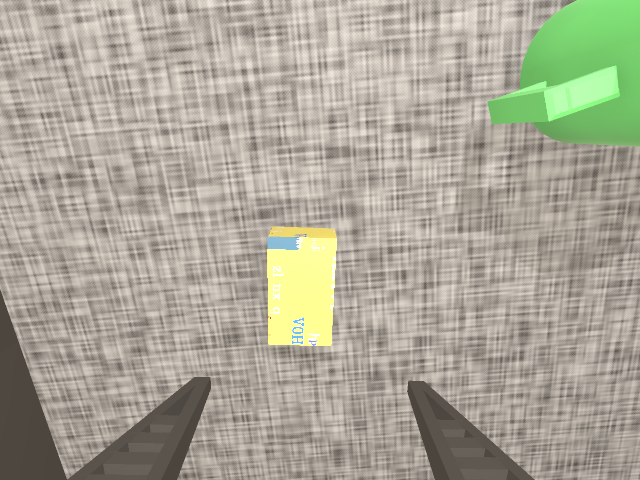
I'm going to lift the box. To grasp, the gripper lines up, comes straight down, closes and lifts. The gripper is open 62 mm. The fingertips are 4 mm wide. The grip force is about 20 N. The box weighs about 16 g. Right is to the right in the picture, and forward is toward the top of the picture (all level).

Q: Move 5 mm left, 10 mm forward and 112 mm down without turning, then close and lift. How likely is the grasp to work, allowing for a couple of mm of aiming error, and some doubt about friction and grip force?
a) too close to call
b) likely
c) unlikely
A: b
